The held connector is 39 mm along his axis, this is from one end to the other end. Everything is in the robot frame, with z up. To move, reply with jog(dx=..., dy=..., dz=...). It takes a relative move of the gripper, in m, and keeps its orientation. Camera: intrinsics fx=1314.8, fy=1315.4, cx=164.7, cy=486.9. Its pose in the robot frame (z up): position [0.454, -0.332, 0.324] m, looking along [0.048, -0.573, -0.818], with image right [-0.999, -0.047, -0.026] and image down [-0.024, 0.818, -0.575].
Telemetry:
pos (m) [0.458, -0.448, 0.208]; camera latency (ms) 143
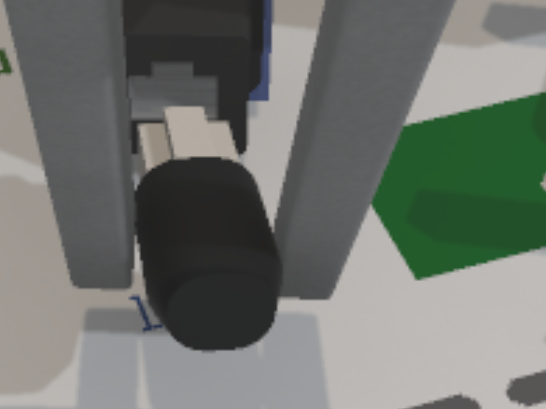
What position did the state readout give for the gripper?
[0.458, -0.448, 0.208]

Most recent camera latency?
143 ms
